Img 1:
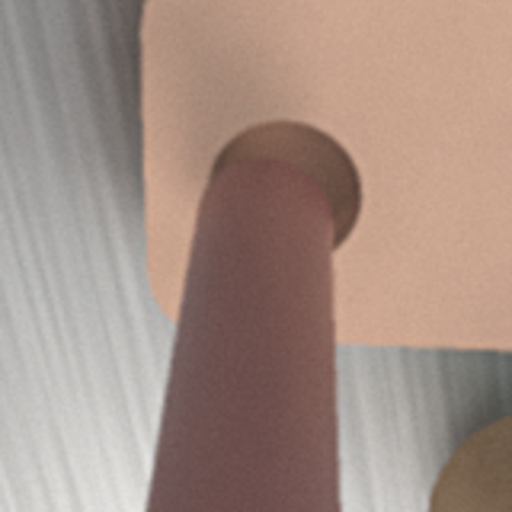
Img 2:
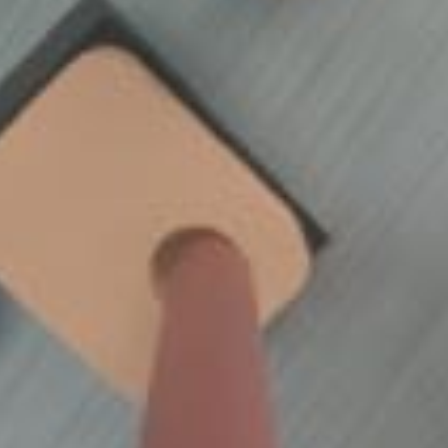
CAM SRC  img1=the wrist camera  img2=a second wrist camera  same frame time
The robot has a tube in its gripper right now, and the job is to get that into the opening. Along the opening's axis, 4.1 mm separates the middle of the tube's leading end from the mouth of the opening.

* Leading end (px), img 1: (264,221)
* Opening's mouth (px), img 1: (284,195)
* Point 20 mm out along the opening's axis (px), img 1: (268,263)
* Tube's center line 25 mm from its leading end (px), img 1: (256,323)
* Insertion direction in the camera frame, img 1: [0.00, -0.46, 0.89]
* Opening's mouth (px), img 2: (197,272)
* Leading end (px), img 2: (211,280)
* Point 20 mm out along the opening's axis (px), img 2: (197,309)
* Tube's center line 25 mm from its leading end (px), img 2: (210,320)
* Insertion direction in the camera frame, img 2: [-0.12, -0.20, 0.97]
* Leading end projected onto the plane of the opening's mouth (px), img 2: (211,273)
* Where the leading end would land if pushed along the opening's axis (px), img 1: (267,208)
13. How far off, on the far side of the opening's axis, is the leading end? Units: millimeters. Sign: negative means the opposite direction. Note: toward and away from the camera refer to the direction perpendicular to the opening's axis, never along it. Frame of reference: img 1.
2.0
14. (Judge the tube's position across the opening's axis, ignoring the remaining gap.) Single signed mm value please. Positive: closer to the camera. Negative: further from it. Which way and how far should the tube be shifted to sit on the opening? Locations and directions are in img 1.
2.0
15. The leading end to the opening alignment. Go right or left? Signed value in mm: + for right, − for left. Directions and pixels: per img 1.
1.4
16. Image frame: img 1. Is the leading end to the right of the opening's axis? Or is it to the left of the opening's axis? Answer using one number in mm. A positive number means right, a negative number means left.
-1.4
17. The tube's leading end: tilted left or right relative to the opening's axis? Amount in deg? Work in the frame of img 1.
4° left
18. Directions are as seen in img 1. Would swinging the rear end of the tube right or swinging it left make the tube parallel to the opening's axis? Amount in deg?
4° left
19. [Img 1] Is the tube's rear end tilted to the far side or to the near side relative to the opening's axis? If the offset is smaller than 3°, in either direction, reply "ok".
ok
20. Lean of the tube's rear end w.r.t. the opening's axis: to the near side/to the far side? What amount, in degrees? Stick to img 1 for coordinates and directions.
1° to the far side
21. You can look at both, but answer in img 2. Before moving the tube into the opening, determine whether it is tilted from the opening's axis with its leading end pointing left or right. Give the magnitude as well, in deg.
1° right
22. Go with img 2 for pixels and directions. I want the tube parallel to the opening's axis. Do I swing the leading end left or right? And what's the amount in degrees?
1° left
